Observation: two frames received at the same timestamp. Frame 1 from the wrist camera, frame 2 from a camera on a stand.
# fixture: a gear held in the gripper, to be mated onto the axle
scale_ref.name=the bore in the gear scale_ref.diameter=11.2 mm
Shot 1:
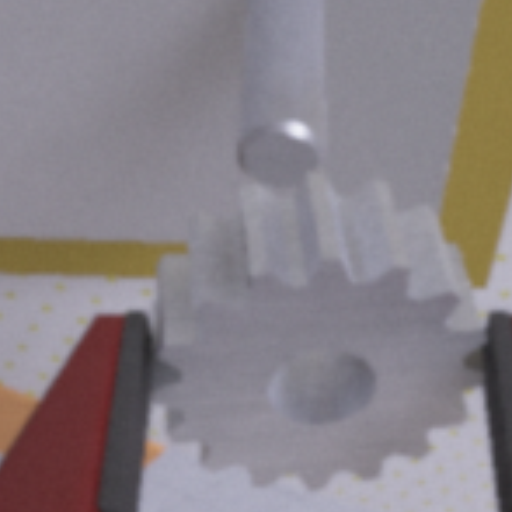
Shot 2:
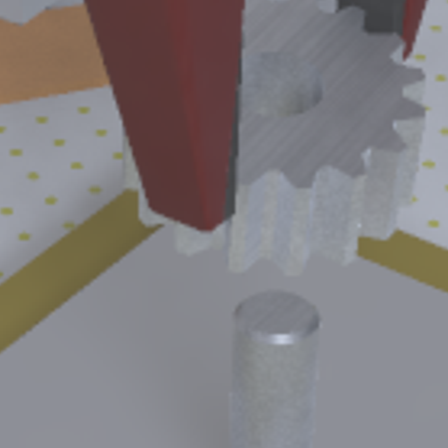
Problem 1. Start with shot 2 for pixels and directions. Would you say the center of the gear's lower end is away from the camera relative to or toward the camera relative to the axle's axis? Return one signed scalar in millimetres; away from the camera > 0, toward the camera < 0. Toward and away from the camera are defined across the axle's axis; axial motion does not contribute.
-3.0
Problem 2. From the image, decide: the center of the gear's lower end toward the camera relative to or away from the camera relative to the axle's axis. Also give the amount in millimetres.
3.0 mm toward
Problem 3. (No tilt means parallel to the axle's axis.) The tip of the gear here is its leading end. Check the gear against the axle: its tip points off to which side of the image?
Left
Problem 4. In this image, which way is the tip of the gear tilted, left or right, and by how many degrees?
Left, 2 degrees
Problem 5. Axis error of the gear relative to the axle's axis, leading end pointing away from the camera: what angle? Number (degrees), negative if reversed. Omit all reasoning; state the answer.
9
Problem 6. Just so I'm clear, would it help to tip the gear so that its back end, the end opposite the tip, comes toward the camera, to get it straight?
No
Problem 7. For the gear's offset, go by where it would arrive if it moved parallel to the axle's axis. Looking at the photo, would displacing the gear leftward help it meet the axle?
No
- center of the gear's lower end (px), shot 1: (308, 300)
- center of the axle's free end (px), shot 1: (280, 161)
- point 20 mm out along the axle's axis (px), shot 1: (277, 283)
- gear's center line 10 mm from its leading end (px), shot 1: (319, 365)
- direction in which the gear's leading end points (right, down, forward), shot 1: [-0.12, -0.73, 0.68]
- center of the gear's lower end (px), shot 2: (267, 171)
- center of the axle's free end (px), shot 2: (277, 312)
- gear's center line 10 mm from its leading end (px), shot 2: (273, 105)
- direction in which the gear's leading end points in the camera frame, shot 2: [-0.05, 0.63, 0.78]
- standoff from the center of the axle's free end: 22.5 mm
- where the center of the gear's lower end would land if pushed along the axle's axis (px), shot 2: (261, 326)
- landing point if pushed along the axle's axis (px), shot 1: (309, 161)
